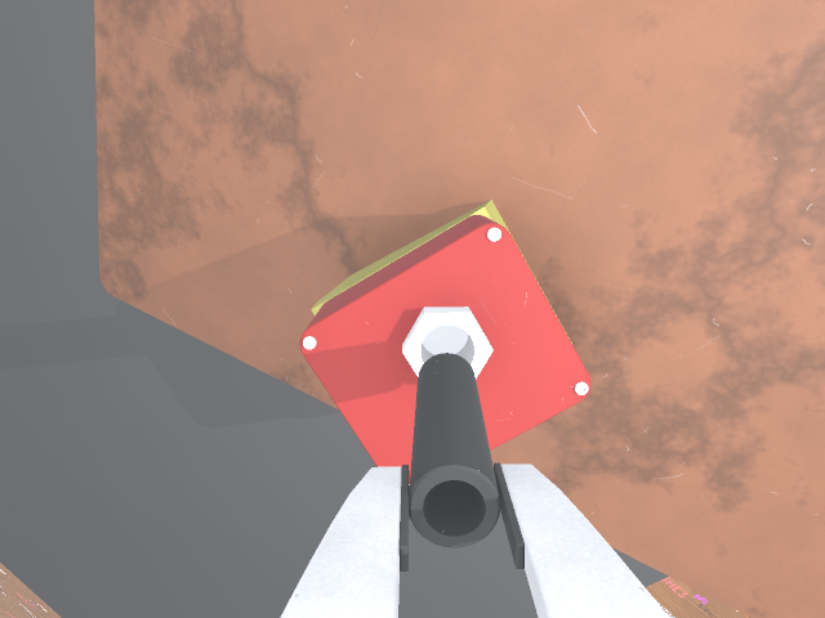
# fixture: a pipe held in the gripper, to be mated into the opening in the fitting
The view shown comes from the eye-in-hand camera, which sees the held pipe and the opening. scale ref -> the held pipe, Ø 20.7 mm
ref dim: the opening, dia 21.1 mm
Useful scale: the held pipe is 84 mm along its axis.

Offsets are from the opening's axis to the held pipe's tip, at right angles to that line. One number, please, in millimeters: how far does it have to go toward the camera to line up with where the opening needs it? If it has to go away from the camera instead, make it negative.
+4.8 mm

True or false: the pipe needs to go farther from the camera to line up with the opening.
False

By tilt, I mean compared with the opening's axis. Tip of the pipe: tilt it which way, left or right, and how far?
2° to the left

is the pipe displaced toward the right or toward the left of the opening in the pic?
toward the left

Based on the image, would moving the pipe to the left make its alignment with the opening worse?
Yes
